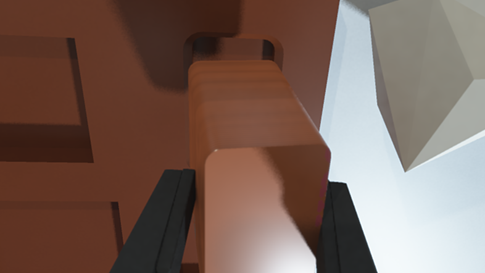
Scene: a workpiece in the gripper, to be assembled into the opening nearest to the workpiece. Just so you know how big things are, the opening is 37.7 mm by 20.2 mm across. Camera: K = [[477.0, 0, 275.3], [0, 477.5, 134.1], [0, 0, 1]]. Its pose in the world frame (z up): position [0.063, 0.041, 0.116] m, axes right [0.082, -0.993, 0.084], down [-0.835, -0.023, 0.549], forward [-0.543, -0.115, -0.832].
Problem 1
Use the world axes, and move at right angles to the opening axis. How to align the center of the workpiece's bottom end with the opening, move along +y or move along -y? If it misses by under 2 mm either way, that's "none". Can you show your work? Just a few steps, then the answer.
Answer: Move right ≈ 0.0 mm, along [0.04, -1.00, 0.00]
Move farther from the camera ≈ 2.0 mm, along [-1.00, -0.04, 0.00]
y: 0.0 × -1.0 + 2.0 × -0.04 = -0.1 mm
Final answer: none
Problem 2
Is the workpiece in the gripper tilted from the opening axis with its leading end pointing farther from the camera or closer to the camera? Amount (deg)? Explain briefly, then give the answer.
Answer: If it were straight, the workpiece would be seen about 34° from end-on
It's seen about 30° from end-on
Its back end leans 34 - 30 = 4° closer to the camera, so its leading end points farther from the camera
Final answer: 4° farther
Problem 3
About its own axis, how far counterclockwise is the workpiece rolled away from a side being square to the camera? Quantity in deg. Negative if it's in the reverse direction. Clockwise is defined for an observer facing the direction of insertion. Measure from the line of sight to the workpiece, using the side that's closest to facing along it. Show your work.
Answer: Across its leading end, its midline runs from [189, 139] to [273, 135]
Square to the camera, that would run from [191, 149] to [272, 125]
So it's rolled about 16° clockwise
Final answer: -16
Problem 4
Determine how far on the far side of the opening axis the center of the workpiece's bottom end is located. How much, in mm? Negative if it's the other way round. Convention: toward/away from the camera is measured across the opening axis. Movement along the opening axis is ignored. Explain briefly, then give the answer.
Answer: Leading end at [232, 137], opening at [231, 109]
Gap along the axis ≈ 15.8 mm
Pushed straight in, it lands at [231, 103]
Its miss has a component of 6.7 px closer to the camera
Scale that way ≈ 3.37 px/mm
Offset = 6.7 / 3.37 = 2.0 mm
Final answer: -2.0
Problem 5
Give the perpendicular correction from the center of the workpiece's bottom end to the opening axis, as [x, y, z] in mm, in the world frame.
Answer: [-2.0, 0.0, 0.0]
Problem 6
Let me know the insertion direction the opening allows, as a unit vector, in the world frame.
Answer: [0.00, 0.00, -1.00]
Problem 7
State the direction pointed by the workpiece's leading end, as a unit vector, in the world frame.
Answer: [-0.08, 0.13, -0.99]
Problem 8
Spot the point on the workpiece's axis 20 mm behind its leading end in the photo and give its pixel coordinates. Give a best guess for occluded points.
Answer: [247, 187]
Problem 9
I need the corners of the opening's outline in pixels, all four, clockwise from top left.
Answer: [191, 39], [276, 43], [265, 168], [193, 167]
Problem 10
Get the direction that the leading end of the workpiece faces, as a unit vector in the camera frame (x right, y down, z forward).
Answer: [-0.22, -0.48, 0.85]
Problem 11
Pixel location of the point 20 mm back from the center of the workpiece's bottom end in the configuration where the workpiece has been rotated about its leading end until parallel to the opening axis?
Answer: [233, 194]
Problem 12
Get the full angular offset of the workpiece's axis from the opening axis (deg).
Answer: 9
